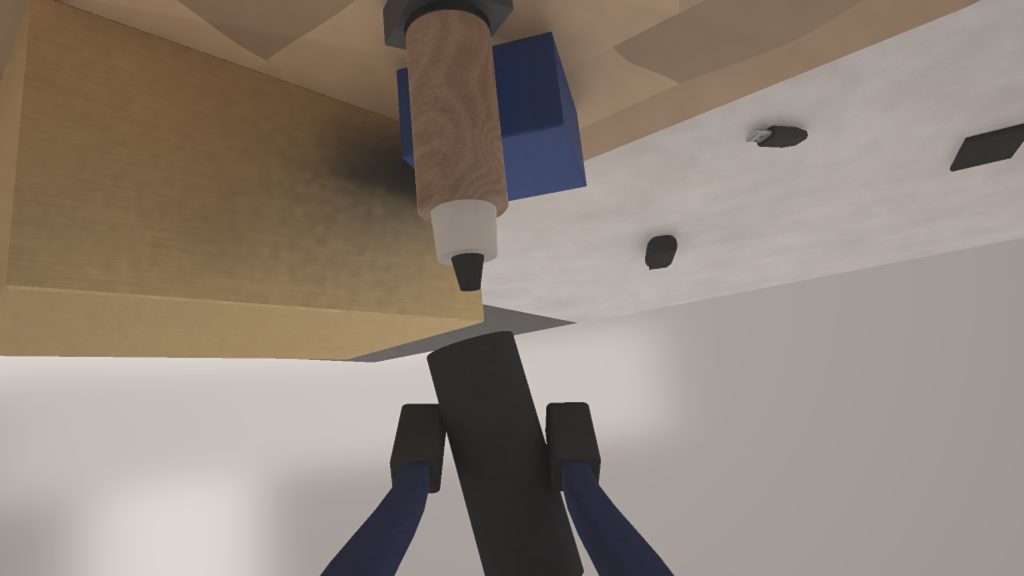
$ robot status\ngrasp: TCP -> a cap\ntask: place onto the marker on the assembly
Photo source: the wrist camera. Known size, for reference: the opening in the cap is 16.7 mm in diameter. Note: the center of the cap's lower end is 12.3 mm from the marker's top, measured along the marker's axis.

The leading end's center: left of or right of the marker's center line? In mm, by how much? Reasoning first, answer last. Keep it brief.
Leading end at (469, 344), marker at (470, 289)
Gap along the axis ≈ 12.3 mm
Pushed straight on, it lands at (465, 291)
Its miss has a component of 5.5 px left
Scale that way ≈ 4.36 px/mm
Offset = 5.5 / 4.36 = 1.3 mm
So: left, 1.3 mm

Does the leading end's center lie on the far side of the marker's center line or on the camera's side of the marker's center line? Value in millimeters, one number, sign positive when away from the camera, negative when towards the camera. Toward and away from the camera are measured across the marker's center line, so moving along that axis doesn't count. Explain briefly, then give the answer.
Leading end at (469, 344), marker at (470, 289)
Gap along the axis ≈ 12.3 mm
Pushed straight on, it lands at (465, 291)
Its miss has a component of 1.9 px away from the camera
Scale that way ≈ 0.98 px/mm
Offset = 1.9 / 0.98 = 1.9 mm
So: 1.9

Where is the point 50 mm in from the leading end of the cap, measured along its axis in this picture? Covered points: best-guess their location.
(533, 570)

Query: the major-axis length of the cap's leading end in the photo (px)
90 px

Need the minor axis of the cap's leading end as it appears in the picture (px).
12 px

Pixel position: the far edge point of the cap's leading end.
(470, 349)

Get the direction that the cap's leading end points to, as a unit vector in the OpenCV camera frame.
[-0.29, -0.94, 0.20]

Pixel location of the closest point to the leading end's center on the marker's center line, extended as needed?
(475, 342)
